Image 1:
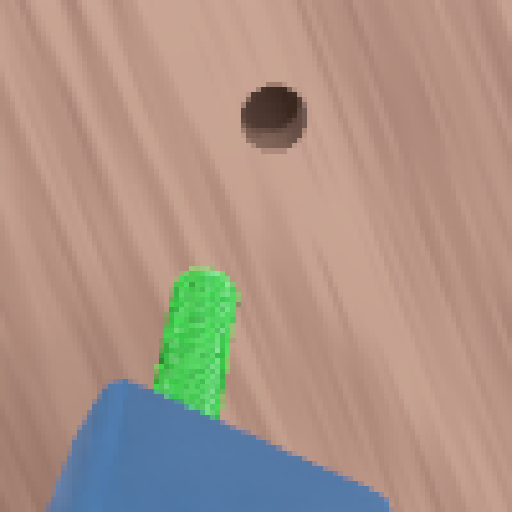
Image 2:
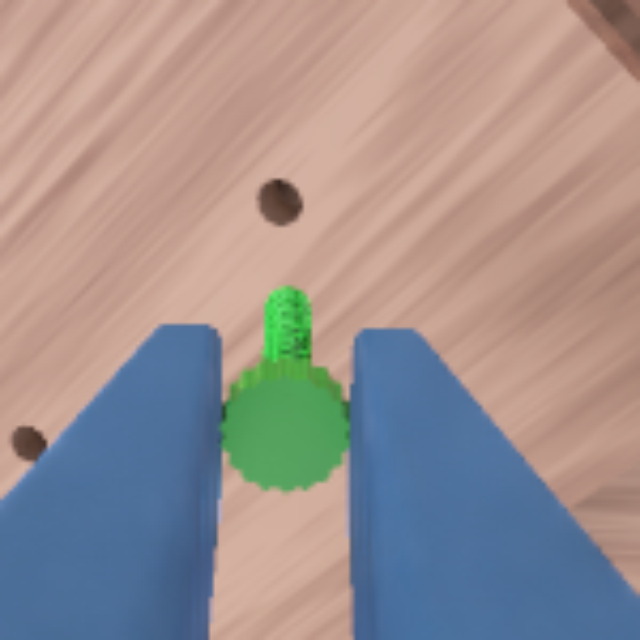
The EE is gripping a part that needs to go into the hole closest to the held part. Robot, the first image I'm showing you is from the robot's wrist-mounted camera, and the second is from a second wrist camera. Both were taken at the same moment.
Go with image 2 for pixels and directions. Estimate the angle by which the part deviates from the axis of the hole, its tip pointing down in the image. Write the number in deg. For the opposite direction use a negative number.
0
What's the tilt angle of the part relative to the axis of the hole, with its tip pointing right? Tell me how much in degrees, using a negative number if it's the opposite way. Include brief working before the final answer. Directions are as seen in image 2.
Tip at (288, 306)
20 mm back along its center line: (285, 410)
If it were straight, that would be at (198, 401)
The difference has a component of 83.1 px right
At about 12.54 px/mm, that's 83.1 / 12.54 = 6.6 mm
Its rear end leans asin(6.6 / 20) = 19° that way, so its tip points left
=> -19
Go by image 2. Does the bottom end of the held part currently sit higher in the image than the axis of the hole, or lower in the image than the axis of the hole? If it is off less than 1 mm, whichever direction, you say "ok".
lower
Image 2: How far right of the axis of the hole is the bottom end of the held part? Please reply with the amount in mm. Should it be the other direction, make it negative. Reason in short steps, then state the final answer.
Tip at (288, 306), hole at (279, 202)
Gap along the axis ≈ 18.6 mm
Pushed straight in, it lands at (354, 236)
Its miss has a component of 75.9 px right
Scale that way ≈ 9.95 px/mm
Offset = 75.9 / 9.95 = 7.6 mm
=> 7.6
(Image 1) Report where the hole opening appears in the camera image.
(274, 118)
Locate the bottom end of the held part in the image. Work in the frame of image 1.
(205, 294)
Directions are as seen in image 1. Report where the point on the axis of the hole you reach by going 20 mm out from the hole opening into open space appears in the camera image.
(304, 201)
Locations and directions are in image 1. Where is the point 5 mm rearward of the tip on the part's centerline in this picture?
(195, 348)
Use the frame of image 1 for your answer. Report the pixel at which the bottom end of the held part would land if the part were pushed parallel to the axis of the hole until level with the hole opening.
(190, 203)
